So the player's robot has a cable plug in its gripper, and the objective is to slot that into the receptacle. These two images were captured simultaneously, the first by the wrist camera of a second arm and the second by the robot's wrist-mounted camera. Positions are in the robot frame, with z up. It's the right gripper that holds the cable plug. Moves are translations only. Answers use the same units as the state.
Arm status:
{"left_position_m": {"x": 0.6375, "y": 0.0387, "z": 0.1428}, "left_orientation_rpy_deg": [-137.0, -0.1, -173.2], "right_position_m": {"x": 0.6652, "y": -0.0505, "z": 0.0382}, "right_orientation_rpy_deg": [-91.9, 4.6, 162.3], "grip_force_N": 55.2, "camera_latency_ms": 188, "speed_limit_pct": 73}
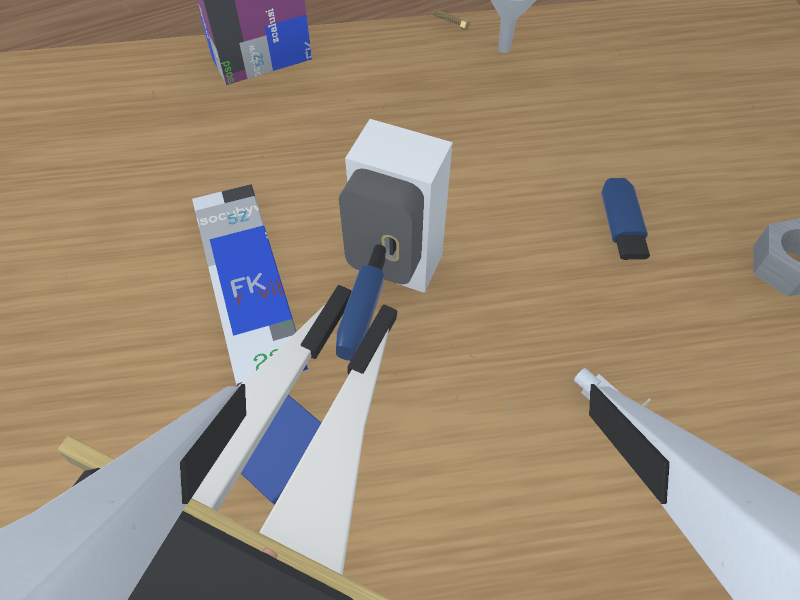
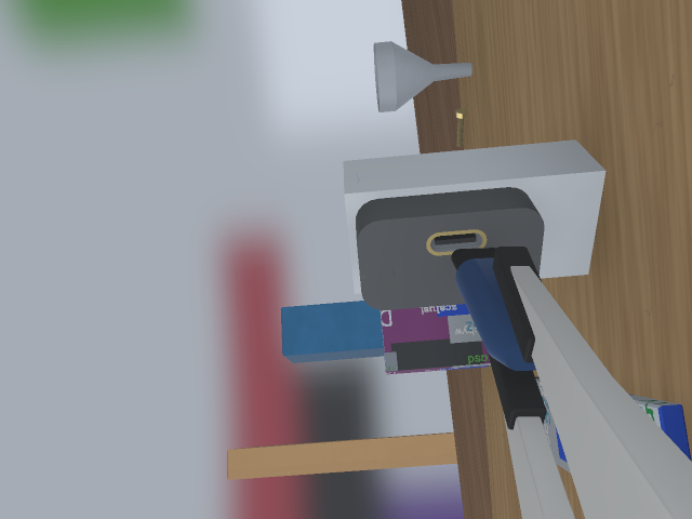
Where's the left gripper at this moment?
{"x": 0.6375, "y": 0.0387, "z": 0.1428}
